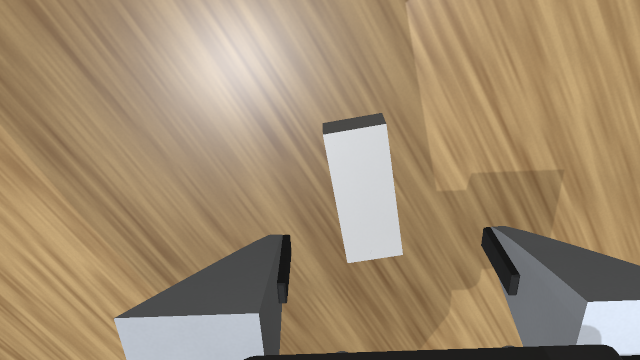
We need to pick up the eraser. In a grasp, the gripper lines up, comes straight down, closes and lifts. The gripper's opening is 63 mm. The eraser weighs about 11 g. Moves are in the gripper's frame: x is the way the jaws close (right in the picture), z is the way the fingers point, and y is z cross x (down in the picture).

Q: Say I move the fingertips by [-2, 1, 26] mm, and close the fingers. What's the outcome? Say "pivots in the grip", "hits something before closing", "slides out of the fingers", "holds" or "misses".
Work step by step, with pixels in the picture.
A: Open fingertips: [290, 207] and [454, 201]
Their height above the table: 5 mm
Way in: clear.
The fingers overlap it by 7 mm from their tips.
Width at the pads: 22 mm
Once gripped, the pads press on it about 10° from head-on.
Weight: about 11 g
Center of mass: [364, 191], 7 mm horizontally from the middle of where it's gripped
The pads can hold that.
Answer: holds
